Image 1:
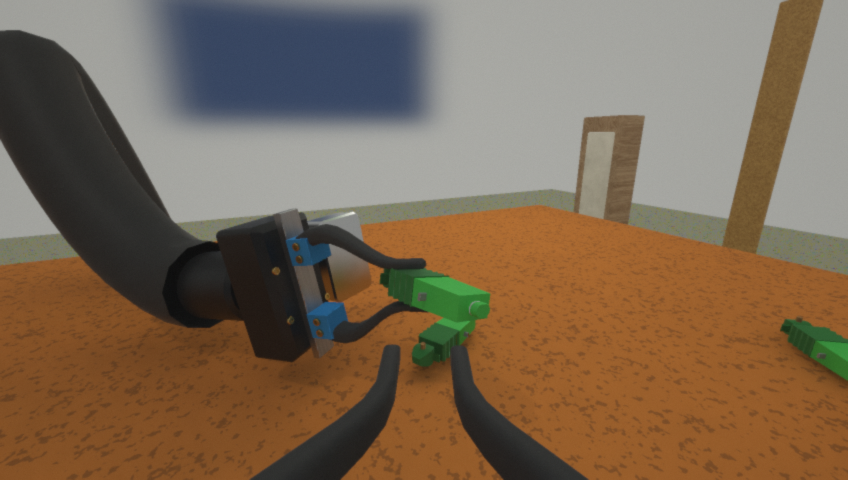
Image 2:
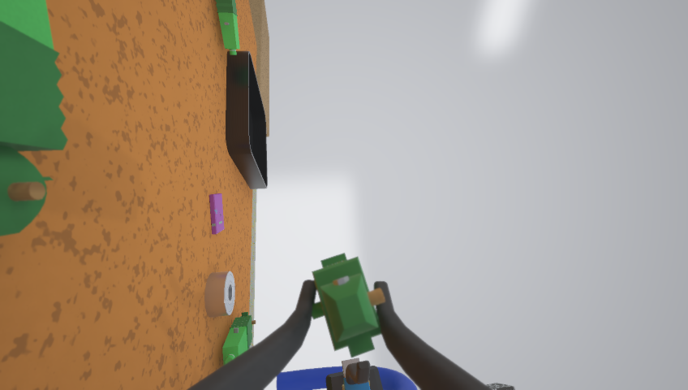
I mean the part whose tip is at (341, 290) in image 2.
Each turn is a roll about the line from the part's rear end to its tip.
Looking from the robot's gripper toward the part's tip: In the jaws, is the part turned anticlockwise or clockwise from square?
anticlockwise

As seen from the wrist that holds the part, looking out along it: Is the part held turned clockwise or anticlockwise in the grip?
anticlockwise

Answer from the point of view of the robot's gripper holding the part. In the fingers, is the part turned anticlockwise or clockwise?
anticlockwise

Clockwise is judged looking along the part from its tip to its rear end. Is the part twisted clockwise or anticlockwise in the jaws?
clockwise
